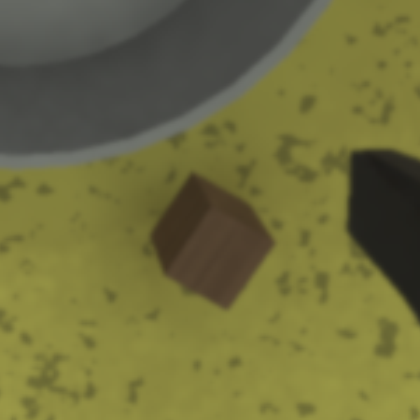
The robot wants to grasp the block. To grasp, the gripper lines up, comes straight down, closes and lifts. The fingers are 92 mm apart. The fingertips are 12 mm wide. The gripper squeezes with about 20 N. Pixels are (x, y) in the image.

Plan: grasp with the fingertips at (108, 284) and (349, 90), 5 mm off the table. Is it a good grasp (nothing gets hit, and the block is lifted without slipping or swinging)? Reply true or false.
true
